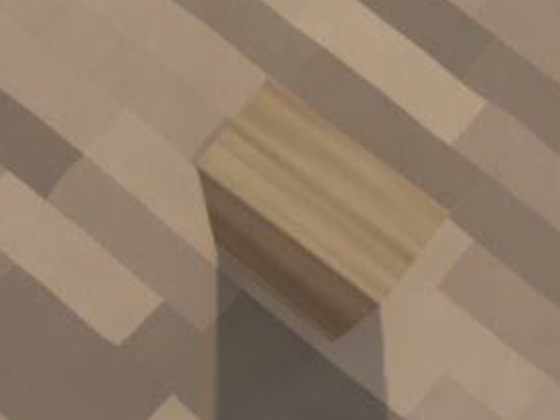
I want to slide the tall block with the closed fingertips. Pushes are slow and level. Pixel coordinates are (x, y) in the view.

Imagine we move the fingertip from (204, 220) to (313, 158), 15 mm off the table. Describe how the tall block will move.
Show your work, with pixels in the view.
In the view, it goes mostly right.
The center of mass is at (307, 237). Projected to the push's height, it's at (299, 261).
The push's line passes above the center of mass.
Pushing right, above the center of mass, turns it clockwise.
Answer: It slides, and turns clockwise by about 20° (seen from above).
